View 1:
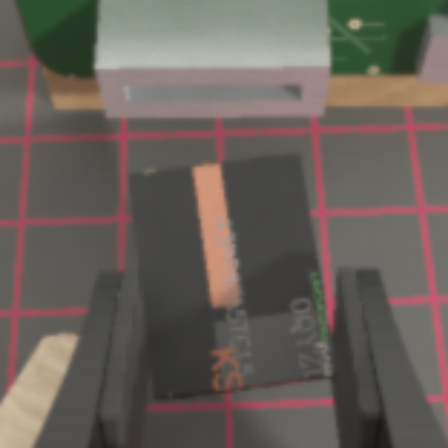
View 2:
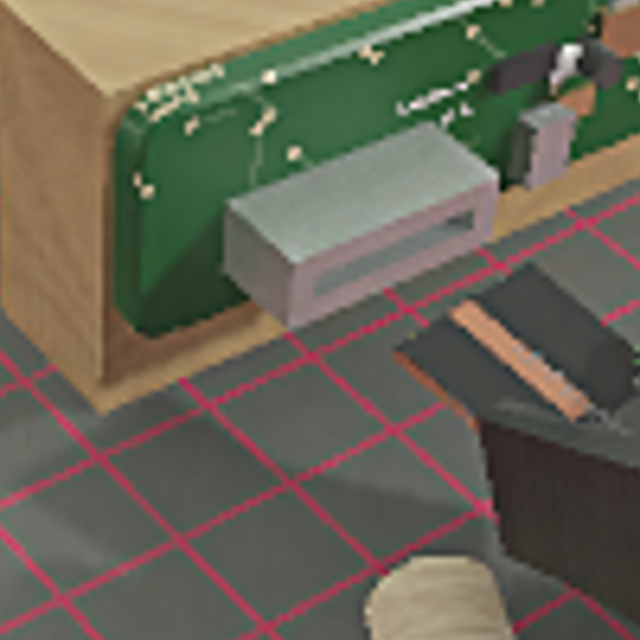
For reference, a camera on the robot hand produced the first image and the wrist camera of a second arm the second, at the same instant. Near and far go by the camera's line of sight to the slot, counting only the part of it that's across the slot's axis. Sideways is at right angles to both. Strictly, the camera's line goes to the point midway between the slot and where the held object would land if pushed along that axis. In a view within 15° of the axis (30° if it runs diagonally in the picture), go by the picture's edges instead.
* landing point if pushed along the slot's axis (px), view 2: (396, 251)
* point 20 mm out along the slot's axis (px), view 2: (502, 342)
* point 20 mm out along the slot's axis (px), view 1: (213, 212)
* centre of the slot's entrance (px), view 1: (214, 93)
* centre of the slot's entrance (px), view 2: (396, 252)
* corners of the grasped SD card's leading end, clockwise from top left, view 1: (127, 173), (299, 151), (298, 158), (129, 179)
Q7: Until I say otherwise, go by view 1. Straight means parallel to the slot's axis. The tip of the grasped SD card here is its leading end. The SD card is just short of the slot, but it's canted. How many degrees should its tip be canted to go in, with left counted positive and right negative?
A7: -8°
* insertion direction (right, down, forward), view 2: [-0.59, -0.54, 0.61]
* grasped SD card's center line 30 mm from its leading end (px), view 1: (244, 373)
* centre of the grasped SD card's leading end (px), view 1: (213, 165)
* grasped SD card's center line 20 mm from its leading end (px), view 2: (582, 410)
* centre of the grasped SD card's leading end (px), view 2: (461, 307)
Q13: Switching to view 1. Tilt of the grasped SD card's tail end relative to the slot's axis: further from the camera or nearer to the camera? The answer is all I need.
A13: further
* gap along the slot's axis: 12.5 mm
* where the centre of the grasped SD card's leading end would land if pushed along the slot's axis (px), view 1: (214, 93)
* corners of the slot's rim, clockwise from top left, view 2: (315, 276), (476, 207), (472, 229), (313, 299)
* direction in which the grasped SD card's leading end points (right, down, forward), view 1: [-0.14, -0.96, 0.23]
